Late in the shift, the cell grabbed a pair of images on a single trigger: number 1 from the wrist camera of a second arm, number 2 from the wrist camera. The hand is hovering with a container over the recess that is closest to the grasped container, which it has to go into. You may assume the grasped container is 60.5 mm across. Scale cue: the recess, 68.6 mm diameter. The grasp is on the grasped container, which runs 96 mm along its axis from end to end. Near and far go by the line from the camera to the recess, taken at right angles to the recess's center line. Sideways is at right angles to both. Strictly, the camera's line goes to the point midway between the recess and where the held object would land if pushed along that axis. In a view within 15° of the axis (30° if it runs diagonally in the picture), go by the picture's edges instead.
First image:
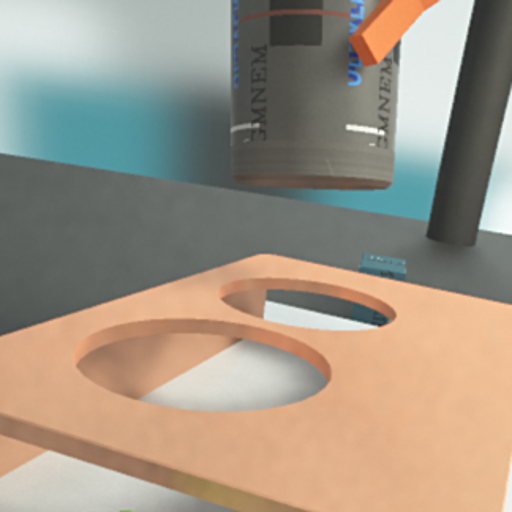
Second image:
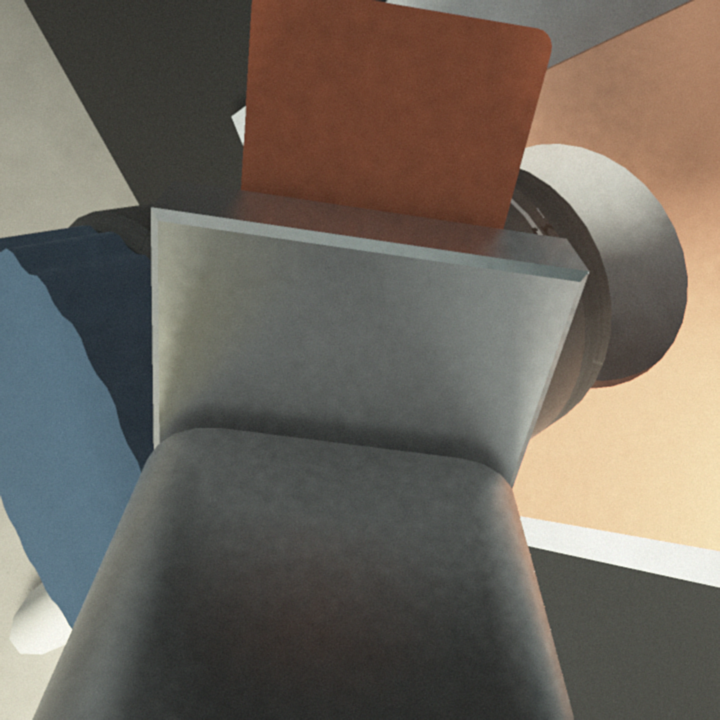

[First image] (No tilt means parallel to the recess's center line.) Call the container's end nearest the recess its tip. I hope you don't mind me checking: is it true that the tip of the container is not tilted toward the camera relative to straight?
No
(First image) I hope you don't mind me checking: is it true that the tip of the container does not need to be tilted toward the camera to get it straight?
Yes
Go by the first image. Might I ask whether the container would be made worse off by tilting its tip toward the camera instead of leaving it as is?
Yes
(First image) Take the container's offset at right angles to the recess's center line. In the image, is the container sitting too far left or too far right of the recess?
Left
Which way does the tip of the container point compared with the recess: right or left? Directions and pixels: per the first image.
Right
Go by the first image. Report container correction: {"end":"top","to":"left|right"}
{"end":"top","to":"right"}
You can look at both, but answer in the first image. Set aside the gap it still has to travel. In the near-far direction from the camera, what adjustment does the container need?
Move it nearer the camera.
